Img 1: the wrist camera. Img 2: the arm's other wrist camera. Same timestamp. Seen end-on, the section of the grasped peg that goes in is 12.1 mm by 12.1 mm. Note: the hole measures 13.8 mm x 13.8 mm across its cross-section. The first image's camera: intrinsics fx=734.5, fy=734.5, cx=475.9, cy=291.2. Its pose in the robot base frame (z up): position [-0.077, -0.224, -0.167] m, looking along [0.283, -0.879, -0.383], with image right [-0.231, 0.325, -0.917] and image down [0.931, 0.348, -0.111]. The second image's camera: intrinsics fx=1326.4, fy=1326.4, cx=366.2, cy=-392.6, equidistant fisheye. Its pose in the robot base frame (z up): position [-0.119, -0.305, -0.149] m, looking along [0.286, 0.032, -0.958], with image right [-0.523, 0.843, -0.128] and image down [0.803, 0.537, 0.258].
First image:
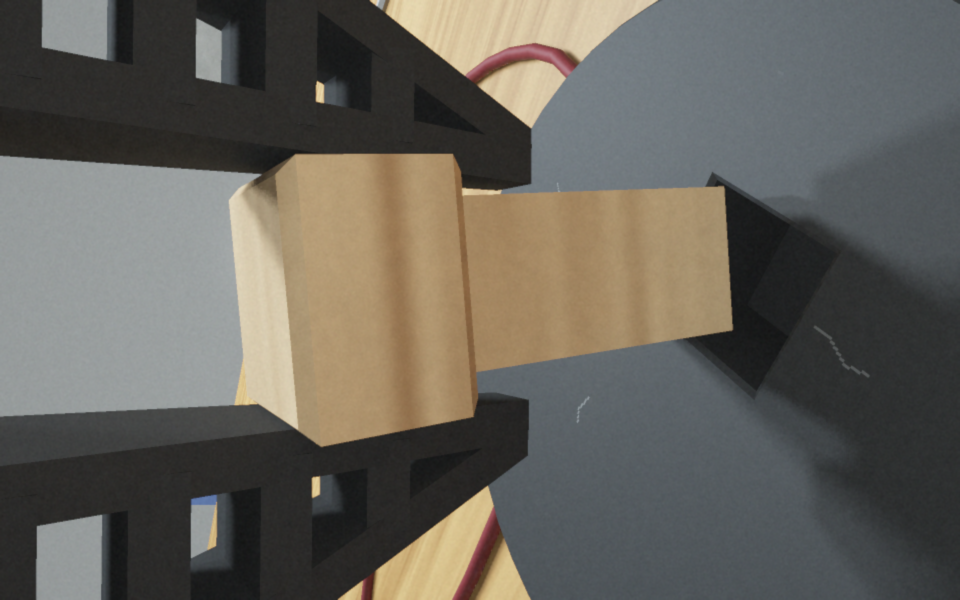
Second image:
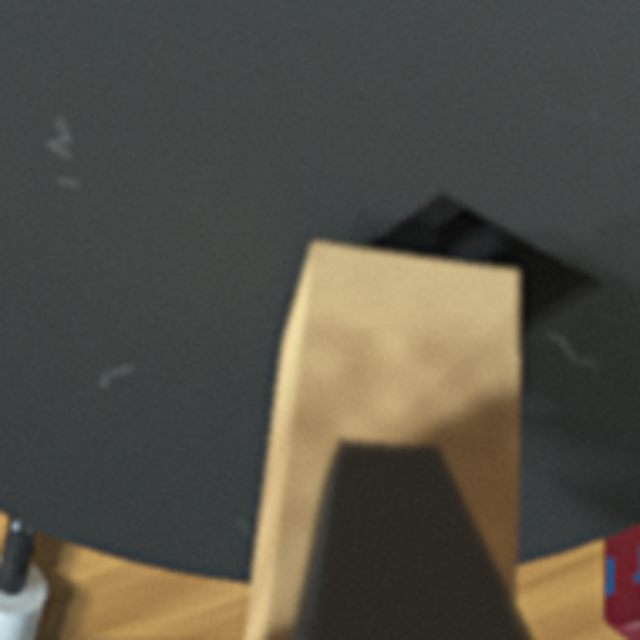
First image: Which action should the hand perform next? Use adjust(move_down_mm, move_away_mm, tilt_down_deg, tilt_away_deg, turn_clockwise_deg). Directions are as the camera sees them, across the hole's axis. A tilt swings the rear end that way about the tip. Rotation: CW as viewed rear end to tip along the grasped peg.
adjust(1.8, -3.8, -6, -3, 32)
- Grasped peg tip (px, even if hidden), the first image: [680, 260]
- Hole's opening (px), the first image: [732, 282]
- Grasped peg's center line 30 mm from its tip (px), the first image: [372, 289]
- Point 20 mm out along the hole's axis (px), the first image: [556, 278]
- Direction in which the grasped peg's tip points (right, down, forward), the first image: [0.88, -0.09, 0.47]
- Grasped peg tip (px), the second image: [396, 304]
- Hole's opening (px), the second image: [444, 295]
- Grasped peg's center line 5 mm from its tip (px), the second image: [391, 372]
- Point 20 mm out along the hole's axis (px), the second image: [464, 563]
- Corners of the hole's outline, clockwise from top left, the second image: [292, 301], [443, 198], [595, 284], [445, 376]
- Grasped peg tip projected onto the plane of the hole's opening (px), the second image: [394, 271]
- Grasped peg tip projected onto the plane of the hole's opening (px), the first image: [700, 261]
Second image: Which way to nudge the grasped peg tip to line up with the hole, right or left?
Right
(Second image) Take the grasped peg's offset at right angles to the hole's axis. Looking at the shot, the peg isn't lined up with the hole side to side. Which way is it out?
Left
